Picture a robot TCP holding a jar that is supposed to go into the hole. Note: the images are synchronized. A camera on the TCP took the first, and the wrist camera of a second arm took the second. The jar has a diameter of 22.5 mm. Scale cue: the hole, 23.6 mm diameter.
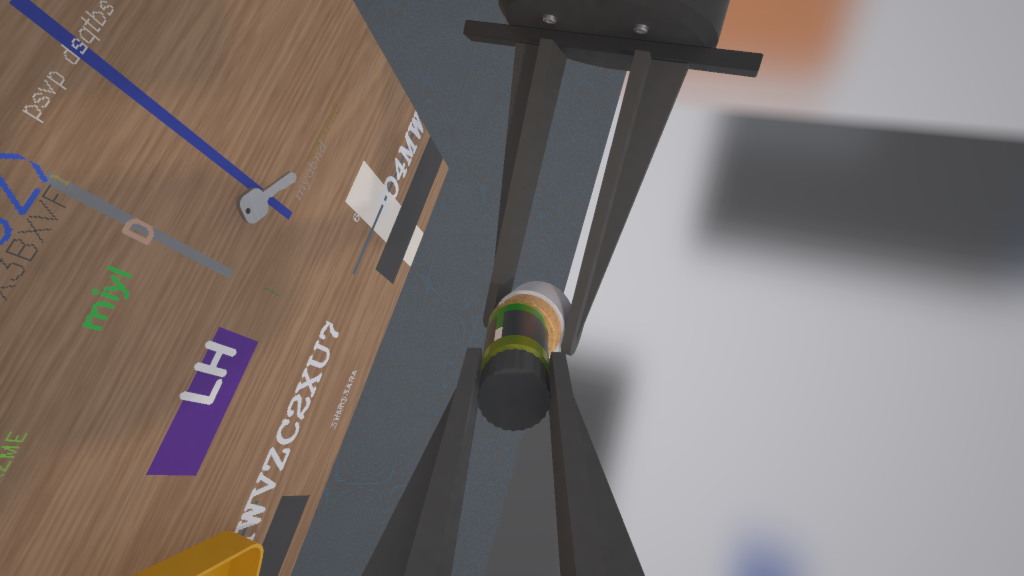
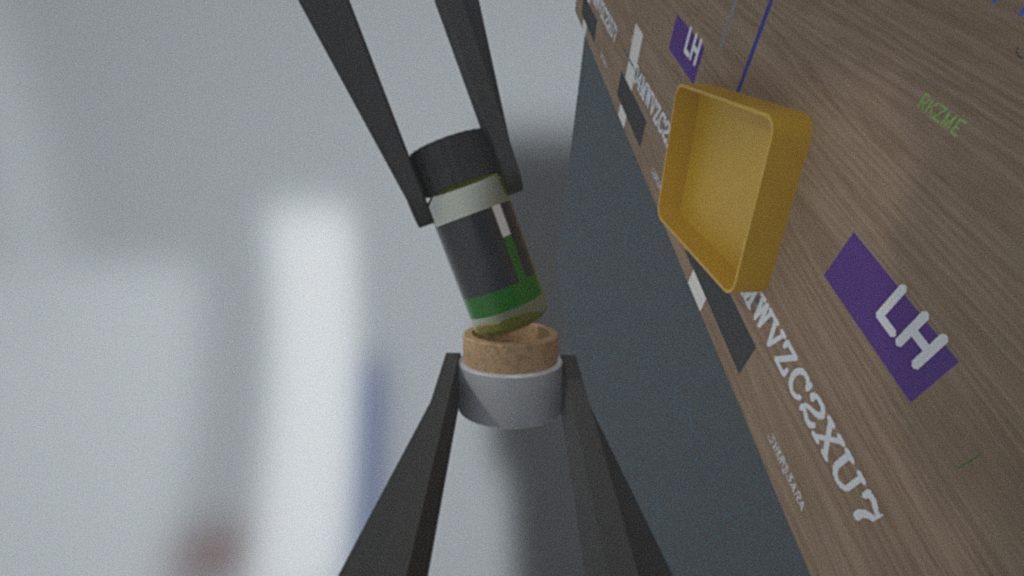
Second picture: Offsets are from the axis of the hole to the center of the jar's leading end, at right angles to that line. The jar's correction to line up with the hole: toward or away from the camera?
Away
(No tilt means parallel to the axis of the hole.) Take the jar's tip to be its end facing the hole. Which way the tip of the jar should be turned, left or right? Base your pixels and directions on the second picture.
It should be turned to the left.
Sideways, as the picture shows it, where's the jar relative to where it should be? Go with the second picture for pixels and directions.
Too far right
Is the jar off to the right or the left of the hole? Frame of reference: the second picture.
It's off to the right.
